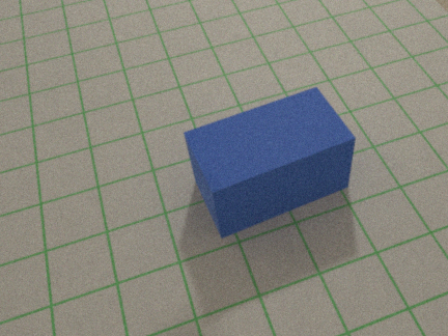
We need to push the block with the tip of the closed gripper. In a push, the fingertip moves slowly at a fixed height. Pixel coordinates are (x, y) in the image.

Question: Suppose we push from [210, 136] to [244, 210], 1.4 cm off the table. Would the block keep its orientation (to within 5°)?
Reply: No
